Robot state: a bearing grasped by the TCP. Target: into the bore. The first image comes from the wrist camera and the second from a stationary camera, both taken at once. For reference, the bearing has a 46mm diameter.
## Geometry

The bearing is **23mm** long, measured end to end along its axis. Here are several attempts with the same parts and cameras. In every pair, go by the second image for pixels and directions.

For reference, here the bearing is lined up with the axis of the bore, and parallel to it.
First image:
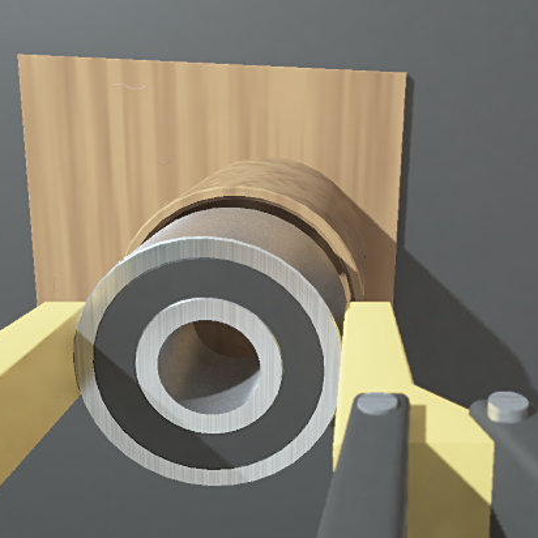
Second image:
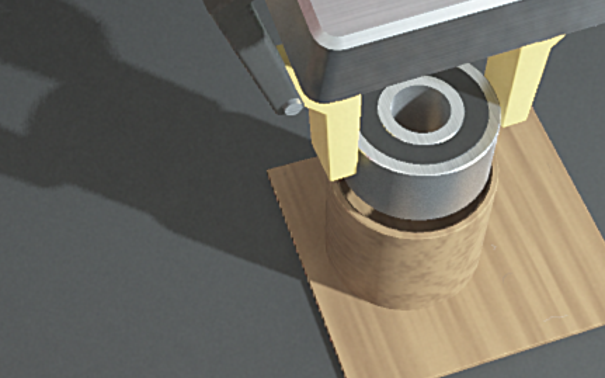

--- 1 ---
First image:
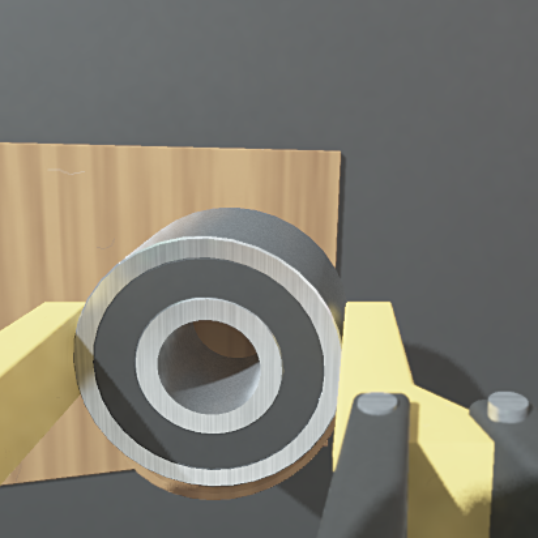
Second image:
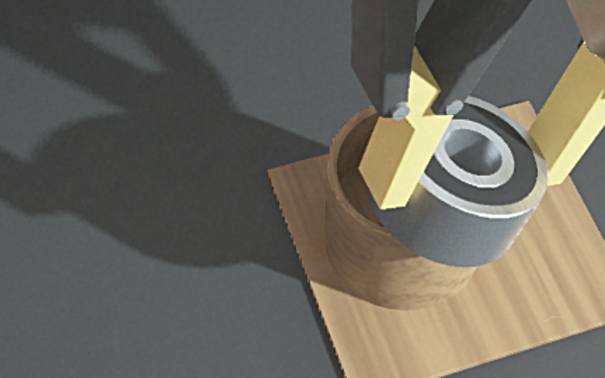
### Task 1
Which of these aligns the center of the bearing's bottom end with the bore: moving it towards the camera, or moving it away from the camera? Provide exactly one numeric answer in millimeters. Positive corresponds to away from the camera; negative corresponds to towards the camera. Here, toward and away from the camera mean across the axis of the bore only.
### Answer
17.5

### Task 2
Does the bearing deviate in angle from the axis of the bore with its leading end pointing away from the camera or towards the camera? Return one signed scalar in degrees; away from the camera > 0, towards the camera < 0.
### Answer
-11

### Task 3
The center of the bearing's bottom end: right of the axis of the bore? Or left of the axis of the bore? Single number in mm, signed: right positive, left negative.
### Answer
10.6
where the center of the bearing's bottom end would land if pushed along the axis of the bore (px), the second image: (440, 218)

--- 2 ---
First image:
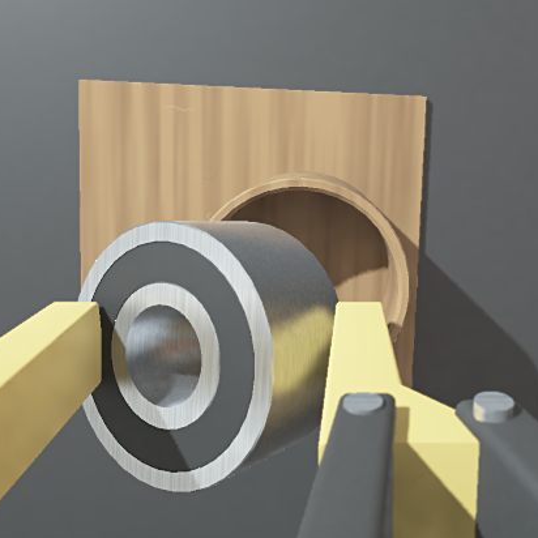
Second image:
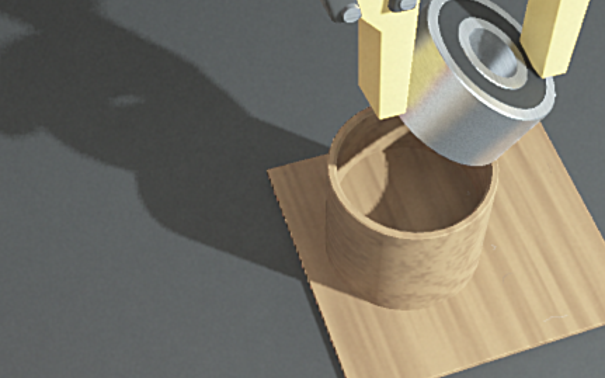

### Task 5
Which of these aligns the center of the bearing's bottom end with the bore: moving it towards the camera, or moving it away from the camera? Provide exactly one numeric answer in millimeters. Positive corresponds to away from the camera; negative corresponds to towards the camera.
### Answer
-8.8

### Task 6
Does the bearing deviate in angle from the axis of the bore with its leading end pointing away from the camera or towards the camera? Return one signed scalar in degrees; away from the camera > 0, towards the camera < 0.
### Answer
-12

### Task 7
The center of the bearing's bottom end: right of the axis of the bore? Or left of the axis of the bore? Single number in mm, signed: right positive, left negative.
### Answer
6.3
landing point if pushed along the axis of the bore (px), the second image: (437, 145)

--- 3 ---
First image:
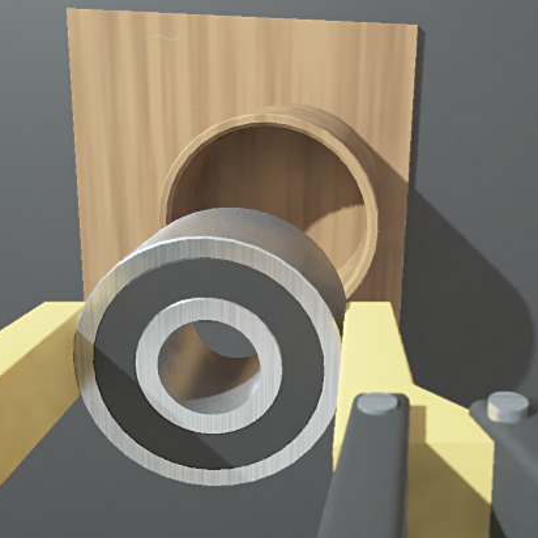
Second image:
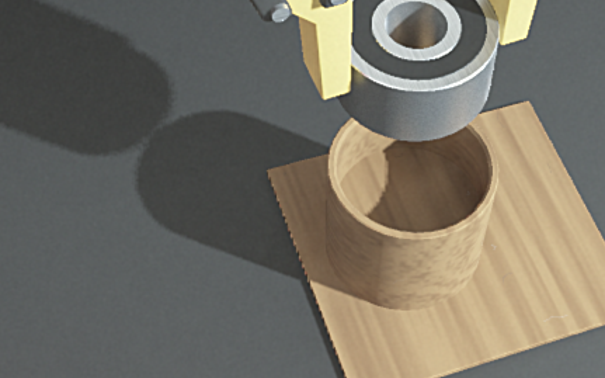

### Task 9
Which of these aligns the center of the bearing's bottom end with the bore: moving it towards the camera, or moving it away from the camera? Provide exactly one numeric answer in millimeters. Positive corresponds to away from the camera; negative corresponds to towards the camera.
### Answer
-12.7

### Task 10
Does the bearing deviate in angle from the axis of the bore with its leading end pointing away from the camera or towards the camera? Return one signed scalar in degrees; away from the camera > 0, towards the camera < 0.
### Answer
1

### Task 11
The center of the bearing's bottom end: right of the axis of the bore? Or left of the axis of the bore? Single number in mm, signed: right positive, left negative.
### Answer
-3.9
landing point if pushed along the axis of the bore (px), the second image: (405, 130)

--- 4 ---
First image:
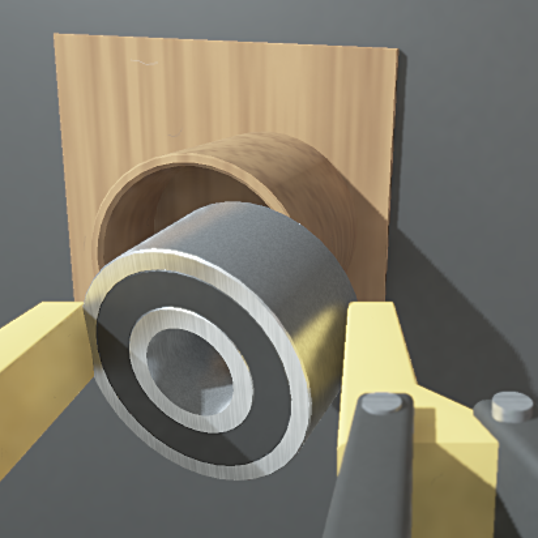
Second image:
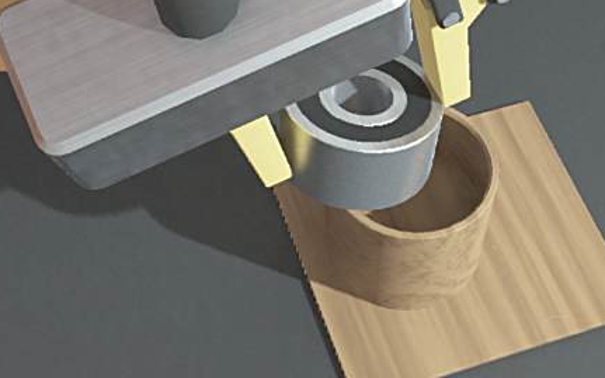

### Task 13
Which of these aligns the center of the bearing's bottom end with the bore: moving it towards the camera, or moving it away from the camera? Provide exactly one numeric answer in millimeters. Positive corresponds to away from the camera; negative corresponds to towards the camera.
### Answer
5.8

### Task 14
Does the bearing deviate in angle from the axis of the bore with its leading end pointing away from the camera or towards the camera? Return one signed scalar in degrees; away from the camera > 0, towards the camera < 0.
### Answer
-11

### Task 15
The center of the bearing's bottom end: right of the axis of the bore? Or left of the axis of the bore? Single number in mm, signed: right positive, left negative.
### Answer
-18.0
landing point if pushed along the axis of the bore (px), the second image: (352, 175)
